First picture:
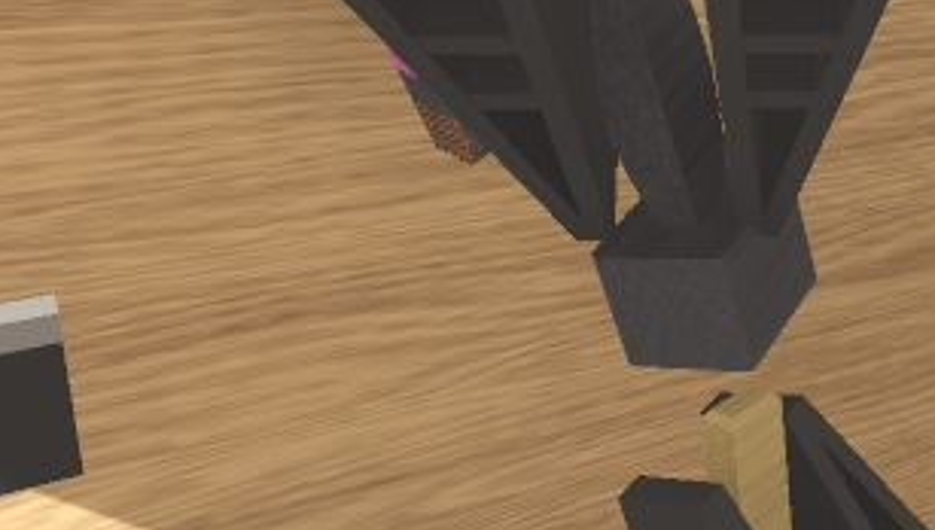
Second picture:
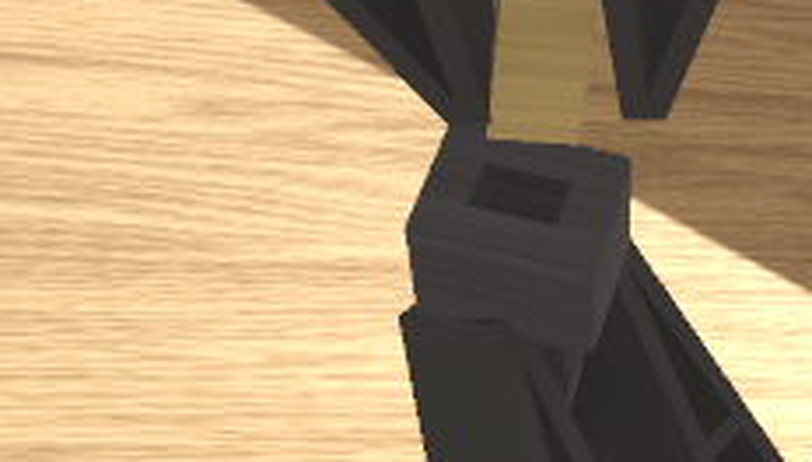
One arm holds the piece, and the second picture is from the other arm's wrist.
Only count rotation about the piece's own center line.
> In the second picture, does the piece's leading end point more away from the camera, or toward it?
toward
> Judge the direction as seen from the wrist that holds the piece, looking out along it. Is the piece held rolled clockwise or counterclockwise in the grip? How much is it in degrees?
22° clockwise
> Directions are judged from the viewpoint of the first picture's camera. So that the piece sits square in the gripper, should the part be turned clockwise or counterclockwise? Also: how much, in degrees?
22° counterclockwise
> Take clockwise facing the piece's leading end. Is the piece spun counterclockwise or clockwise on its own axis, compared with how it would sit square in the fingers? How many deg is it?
22° counterclockwise
